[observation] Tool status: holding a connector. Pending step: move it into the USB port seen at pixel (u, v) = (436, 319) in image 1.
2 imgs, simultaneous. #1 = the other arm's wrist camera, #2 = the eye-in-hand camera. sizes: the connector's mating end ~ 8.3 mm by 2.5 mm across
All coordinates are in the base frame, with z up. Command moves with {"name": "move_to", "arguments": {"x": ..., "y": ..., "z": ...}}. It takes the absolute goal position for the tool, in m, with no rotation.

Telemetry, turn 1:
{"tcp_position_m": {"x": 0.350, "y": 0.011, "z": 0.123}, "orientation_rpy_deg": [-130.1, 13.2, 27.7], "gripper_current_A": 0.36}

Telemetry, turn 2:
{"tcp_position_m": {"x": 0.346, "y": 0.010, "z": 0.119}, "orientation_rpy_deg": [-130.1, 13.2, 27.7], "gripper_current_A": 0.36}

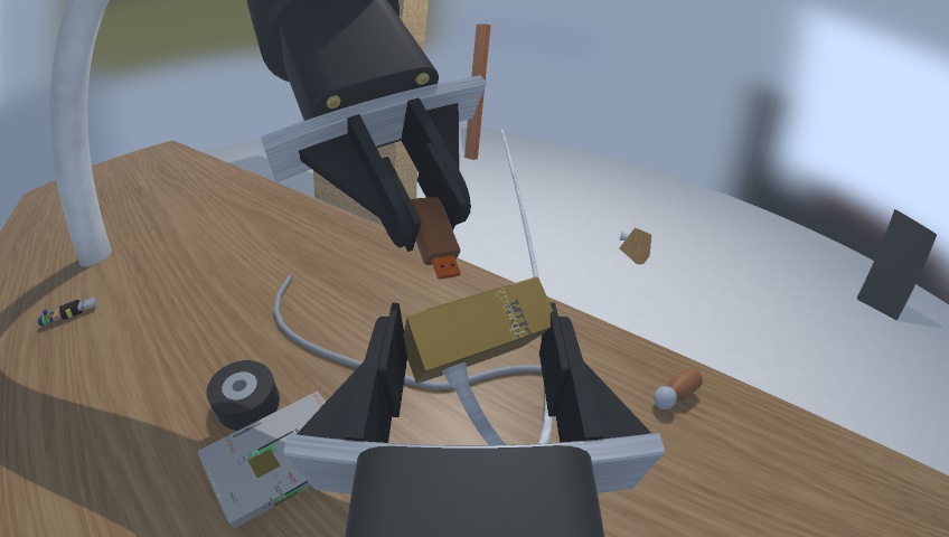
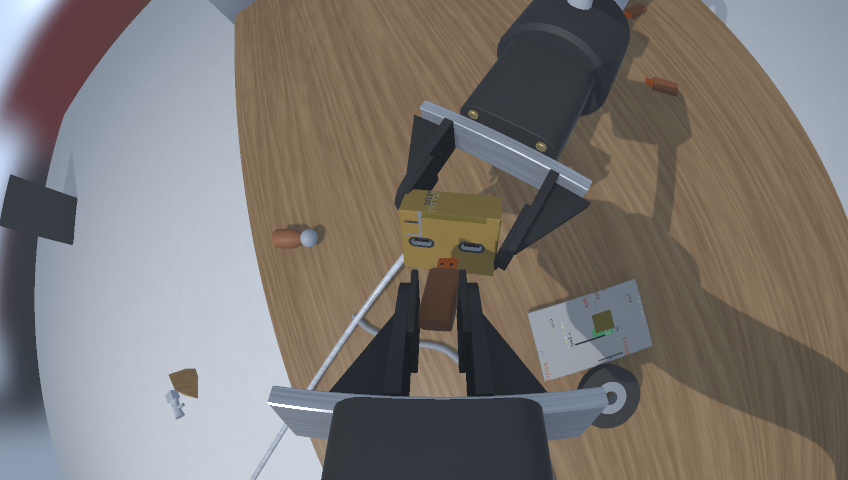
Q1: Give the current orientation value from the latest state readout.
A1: [-130.1, 13.2, 27.7]
